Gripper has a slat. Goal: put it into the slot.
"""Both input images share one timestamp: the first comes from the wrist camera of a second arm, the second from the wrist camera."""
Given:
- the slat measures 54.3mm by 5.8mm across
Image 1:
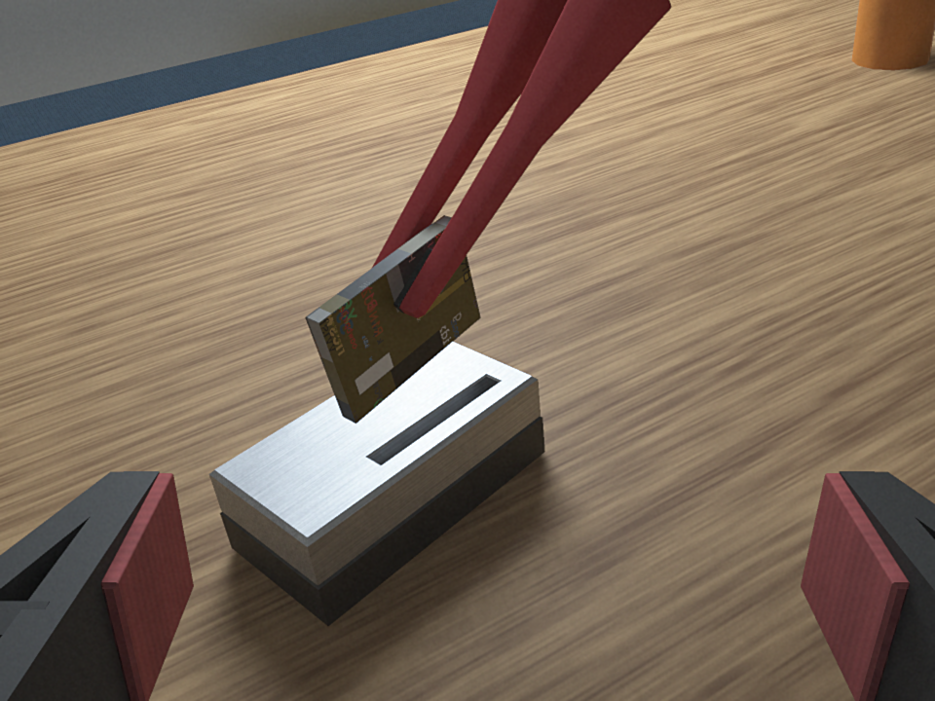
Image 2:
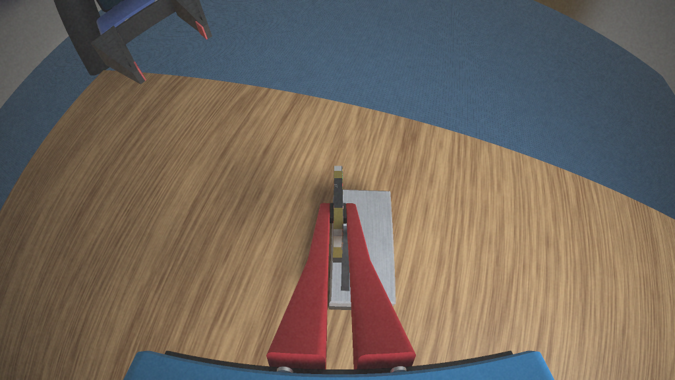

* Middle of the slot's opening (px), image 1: (436, 416)
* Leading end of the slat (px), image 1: (415, 365)
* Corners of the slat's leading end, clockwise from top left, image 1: (342, 417), (467, 313), (481, 318), (356, 424)
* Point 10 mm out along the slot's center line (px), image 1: (433, 392)
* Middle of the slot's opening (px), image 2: (345, 256)
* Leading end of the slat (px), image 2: (337, 228)
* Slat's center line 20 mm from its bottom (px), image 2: (337, 212)
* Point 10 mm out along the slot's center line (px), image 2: (346, 252)
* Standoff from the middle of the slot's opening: 0.0295 m
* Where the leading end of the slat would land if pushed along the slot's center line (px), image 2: (336, 242)
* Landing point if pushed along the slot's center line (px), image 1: (427, 443)
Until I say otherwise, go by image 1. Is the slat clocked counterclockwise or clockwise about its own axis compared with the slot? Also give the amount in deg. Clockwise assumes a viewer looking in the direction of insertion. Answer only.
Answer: 1° counterclockwise
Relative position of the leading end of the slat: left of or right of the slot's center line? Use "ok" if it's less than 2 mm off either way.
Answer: Left
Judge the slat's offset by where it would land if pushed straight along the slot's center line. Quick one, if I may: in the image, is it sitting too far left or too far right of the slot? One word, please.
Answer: left
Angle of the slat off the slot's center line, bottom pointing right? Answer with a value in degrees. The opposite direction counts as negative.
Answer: 6
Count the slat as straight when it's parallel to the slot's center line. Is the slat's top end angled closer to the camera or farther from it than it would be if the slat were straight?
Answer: It's angled closer to the camera.
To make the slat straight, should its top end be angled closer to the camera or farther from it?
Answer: It should be angled farther from the camera.
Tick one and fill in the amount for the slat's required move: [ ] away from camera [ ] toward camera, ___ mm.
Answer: Away from camera, 13.0 mm
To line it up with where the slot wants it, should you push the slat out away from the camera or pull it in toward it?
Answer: Push out
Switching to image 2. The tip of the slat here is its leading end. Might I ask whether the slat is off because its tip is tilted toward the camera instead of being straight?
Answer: Yes
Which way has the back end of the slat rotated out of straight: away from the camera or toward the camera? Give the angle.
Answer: Away from the camera, 8°
